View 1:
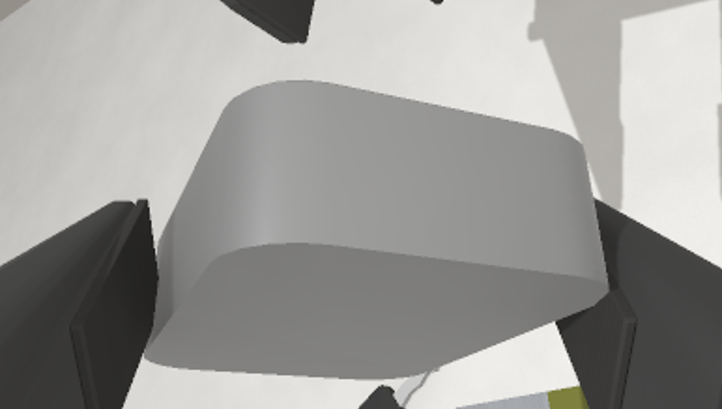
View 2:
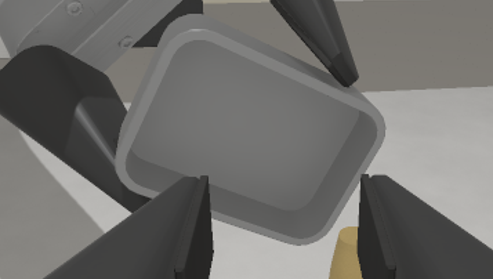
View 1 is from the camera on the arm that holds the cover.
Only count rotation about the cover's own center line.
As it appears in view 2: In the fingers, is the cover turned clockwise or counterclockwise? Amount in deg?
22° counterclockwise
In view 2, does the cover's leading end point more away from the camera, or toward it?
toward
